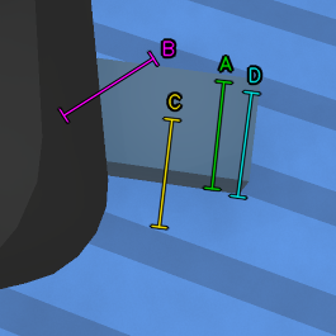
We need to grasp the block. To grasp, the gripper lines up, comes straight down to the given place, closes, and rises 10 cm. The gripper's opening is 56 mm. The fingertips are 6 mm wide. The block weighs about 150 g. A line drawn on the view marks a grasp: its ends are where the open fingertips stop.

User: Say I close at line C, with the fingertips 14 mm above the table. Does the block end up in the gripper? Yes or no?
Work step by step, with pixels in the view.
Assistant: Open fingertips: (159, 227) and (172, 119)
Way in: a finger hits the block at (160, 95).
Answer: No
